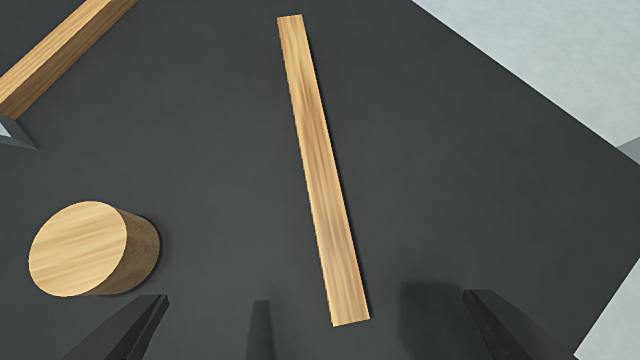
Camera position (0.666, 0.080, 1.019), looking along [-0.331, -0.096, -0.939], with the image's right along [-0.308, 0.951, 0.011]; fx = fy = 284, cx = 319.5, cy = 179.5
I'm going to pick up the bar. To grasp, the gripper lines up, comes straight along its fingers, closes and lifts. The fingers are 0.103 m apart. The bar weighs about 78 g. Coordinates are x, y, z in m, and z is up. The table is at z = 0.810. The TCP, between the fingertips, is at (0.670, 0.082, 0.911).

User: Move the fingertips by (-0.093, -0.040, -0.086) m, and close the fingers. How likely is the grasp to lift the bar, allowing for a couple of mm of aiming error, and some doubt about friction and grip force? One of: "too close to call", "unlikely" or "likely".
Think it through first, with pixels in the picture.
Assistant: Open fingertips: (236, 148) and (373, 147)
Their height above the table: 0.015 m
Way in: clear.
The fingers overlap it by 0.016 m from their tips.
Width at the pads: 0.023 m
Once gripped, the pads press on it about 5° from head-on.
Weight: about 78 g
Center of mass: (314, 146)
The pads can hold that.
Answer: likely

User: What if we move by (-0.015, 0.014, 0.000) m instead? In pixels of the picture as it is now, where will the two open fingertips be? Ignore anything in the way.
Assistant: (223, 268) and (505, 263)
